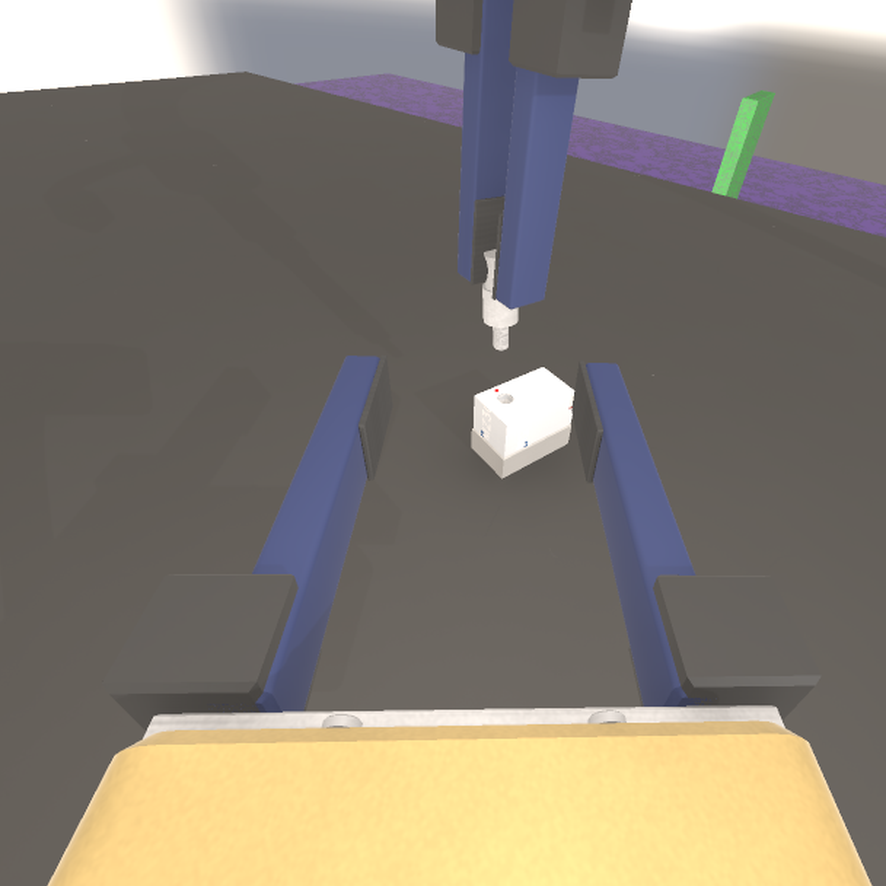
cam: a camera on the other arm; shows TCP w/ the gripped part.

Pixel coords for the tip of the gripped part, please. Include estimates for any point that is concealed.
[501, 346]
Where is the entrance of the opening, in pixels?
[505, 398]
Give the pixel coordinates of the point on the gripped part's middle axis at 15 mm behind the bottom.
[500, 315]
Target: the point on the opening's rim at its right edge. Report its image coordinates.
[513, 399]
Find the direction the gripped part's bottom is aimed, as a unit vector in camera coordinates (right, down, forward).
[0.00, 0.79, 0.62]
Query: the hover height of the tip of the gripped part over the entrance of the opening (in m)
0.0236 m
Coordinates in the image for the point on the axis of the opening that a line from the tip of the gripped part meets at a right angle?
[509, 355]
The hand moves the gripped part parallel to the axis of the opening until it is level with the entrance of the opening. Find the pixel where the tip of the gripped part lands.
[498, 389]
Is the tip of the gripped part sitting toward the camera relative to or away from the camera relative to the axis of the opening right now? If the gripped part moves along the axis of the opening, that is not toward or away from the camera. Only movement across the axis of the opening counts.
Away
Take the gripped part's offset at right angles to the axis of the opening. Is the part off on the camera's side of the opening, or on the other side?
the other side
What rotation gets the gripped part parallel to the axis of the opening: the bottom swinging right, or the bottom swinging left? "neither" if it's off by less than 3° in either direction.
Left
